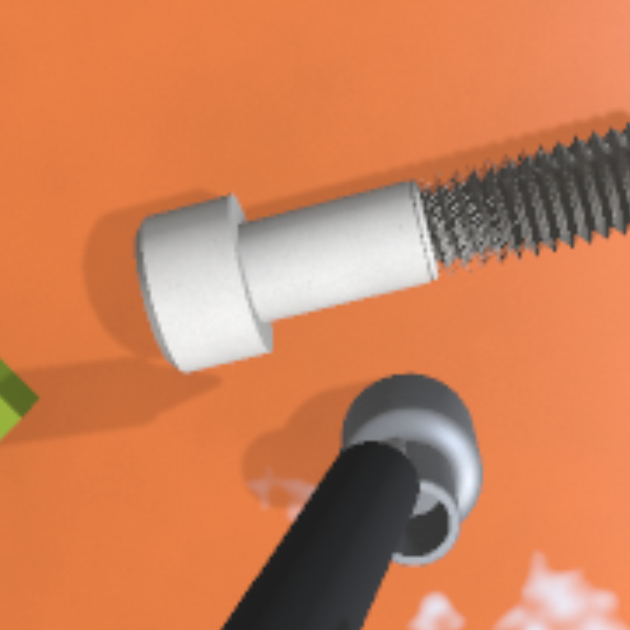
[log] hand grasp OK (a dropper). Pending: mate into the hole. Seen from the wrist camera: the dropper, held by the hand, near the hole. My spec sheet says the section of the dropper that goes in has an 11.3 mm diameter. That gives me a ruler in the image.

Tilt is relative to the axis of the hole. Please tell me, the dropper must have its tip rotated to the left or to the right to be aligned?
To the left.

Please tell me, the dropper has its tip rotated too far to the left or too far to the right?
Too far to the right.

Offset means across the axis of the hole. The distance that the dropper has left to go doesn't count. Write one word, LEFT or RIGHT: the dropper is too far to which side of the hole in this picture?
LEFT

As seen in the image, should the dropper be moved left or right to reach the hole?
Right

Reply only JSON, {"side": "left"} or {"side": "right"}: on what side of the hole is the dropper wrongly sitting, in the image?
{"side": "left"}

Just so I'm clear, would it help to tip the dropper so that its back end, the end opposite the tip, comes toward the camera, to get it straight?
No

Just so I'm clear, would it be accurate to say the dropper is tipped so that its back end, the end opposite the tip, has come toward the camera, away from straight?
Yes

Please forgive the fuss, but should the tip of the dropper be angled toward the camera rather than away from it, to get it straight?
Yes

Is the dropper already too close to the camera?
Yes

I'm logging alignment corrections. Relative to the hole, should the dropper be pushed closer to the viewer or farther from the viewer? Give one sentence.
It should be pushed farther from the viewer.

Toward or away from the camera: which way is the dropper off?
Toward the camera
